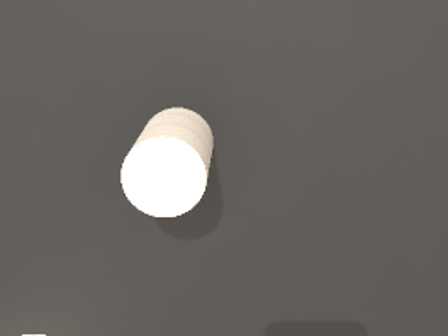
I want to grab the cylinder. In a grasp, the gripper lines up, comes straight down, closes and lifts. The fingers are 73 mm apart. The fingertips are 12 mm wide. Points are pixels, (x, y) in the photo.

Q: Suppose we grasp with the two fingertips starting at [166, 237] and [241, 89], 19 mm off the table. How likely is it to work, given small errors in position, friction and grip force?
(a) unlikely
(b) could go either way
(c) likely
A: b
